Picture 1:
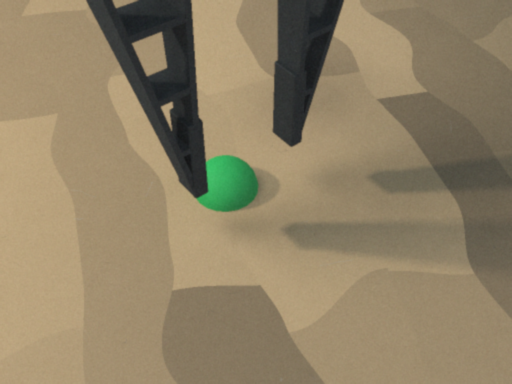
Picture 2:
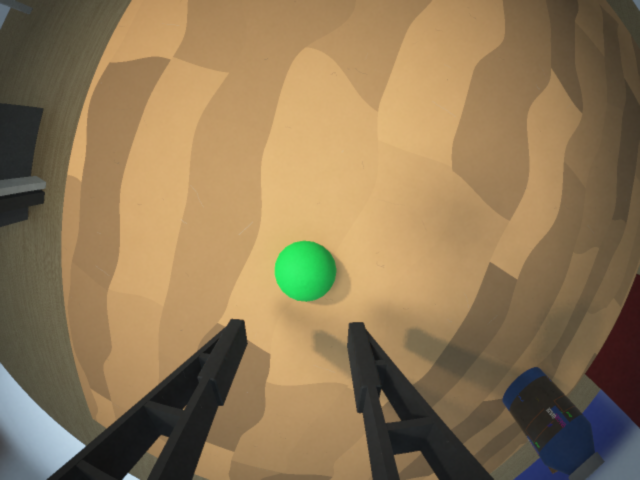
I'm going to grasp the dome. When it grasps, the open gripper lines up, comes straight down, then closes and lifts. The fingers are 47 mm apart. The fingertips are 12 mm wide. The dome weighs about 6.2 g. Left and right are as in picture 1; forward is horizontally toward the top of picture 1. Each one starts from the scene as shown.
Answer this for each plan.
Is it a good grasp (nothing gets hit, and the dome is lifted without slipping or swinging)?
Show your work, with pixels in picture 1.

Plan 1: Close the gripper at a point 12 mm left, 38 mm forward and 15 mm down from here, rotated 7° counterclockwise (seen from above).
Open fingertips: [186, 153] and [252, 111]
Their height above the table: 20 mm
Way in: clear.
Between the pads: nothing. They close 7 mm short of it.
Answer: No.

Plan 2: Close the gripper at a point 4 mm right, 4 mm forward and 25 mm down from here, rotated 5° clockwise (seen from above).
Open fingertips: [209, 210] and [289, 174]
Their height above the table: 10 mm
Way in: clear.
The fingers overlap it by 3 mm from their tips.
They meet a corner or a slope.
That's too steep for friction to hold.
Answer: No.
